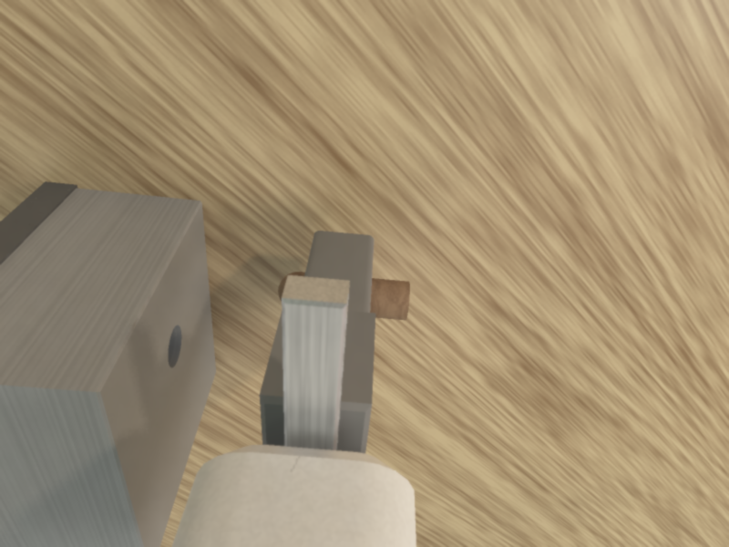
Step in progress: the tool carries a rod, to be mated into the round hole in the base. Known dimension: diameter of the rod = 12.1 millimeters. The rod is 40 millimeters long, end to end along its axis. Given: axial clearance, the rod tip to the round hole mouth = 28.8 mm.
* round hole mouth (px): [175, 346]
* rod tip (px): [278, 289]
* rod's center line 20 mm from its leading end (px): [343, 295]
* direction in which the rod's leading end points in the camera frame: [-1.00, -0.09, -0.02]
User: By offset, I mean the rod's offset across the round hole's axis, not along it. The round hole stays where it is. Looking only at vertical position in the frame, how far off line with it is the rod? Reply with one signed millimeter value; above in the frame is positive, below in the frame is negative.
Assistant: +19.7 mm
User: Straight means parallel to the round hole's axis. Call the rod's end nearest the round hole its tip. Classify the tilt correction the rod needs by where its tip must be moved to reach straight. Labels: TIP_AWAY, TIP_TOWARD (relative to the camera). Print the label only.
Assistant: TIP_TOWARD
